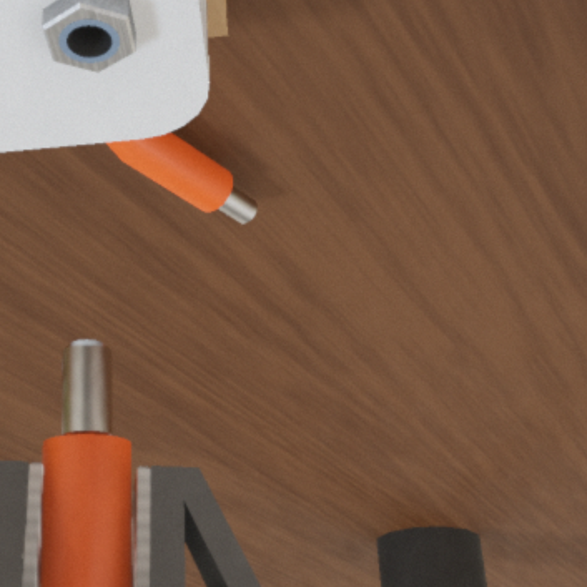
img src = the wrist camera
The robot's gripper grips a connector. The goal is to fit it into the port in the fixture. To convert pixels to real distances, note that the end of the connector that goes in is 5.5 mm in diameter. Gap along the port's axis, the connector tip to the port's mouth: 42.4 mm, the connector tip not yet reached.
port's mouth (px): (89, 41)
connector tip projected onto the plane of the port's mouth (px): (98, 53)

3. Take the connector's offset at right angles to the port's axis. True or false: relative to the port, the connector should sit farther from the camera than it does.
False
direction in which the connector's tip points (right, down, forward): [0.00, -0.94, 0.34]
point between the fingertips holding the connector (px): (89, 477)
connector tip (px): (87, 344)

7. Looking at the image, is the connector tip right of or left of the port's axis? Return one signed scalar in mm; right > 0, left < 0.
+1.2

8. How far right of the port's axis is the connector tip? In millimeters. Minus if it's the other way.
+1.2
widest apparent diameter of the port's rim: 46 px
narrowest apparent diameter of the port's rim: 32 px

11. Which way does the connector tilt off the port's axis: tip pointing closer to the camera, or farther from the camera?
closer

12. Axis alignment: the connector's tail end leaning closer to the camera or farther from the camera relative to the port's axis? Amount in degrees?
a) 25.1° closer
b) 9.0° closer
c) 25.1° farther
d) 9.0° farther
d

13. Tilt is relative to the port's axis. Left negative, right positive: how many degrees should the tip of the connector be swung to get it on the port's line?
2.0°

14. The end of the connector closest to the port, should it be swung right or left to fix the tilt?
It should be swung right.
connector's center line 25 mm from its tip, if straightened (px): (78, 573)
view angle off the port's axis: 46.8°
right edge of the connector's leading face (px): (104, 344)
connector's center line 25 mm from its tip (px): (86, 579)
